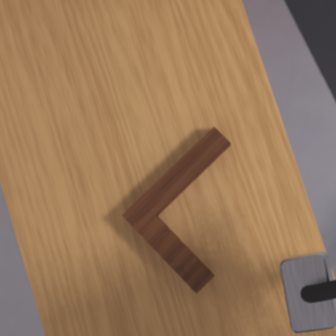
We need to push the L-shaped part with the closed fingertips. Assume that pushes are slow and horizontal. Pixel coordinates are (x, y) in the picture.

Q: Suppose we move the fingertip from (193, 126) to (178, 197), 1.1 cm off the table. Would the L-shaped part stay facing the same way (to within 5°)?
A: No
